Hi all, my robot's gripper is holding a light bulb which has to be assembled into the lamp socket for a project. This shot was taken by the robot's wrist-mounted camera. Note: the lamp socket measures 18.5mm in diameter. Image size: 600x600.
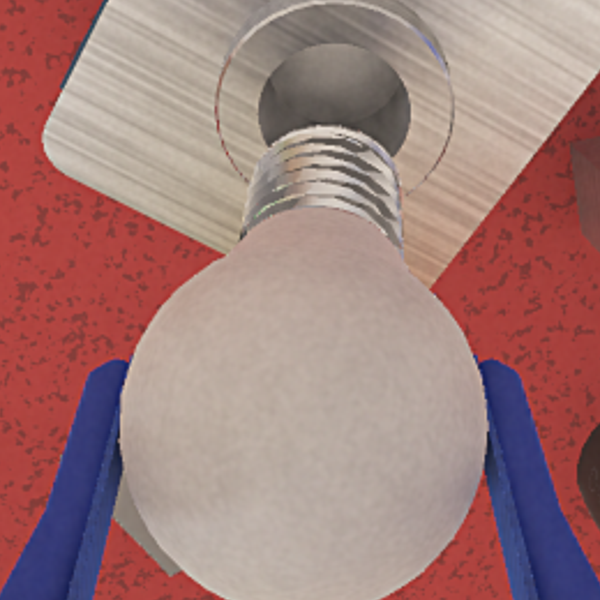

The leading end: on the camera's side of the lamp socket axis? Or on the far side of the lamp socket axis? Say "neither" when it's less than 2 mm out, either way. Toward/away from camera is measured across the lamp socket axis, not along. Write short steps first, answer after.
Leading end at [327, 187], lamp socket at [334, 115]
Gap along the axis ≈ 13.6 mm
Pushed straight in, it lands at [329, 133]
Its miss has a component of 18.3 px away from the camera
Scale that way ≈ 7.46 px/mm
Offset = 18.3 / 7.46 = 2.5 mm
=> Far side
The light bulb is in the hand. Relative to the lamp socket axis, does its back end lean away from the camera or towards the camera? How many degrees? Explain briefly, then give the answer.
If it were straight, the light bulb would be seen about 29° from end-on
It's seen about 32° from end-on
Its back end leans 32 - 29 = 3° away from the camera, so its leading end points towards the camera
=> Away, 3 degrees
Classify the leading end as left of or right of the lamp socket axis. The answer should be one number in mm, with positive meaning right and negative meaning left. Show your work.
Leading end at [327, 187], lamp socket at [334, 115]
Gap along the axis ≈ 13.6 mm
Pushed straight in, it lands at [329, 133]
Its miss has a component of 4.7 px left
Scale that way ≈ 8.25 px/mm
Offset = 4.7 / 8.25 = 0.6 mm
=> -0.6
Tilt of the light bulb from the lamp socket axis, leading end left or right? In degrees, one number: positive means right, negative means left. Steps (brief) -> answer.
Leading end at [327, 187]
50 mm back along its center line: [288, 568]
If it were straight, that would be at [315, 540]
The difference has a component of 26.7 px left
At about 14.48 px/mm, that's 26.7 / 14.48 = 1.8 mm
Its back end leans asin(1.8 / 50) = 2° that way, so its leading end points right
=> 2
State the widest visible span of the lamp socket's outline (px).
153 px
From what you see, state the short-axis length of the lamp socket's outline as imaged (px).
138 px
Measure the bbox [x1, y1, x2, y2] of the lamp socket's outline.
[258, 43, 410, 182]
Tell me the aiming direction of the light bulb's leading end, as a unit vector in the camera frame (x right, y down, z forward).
[0.07, -0.53, 0.85]
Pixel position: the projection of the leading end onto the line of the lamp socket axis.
[333, 168]
